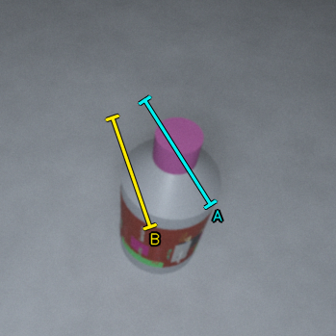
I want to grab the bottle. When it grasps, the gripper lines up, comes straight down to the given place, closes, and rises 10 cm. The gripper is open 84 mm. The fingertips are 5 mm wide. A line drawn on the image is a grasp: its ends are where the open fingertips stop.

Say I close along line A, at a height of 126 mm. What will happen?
It's held firmly, and lifts cleanly.
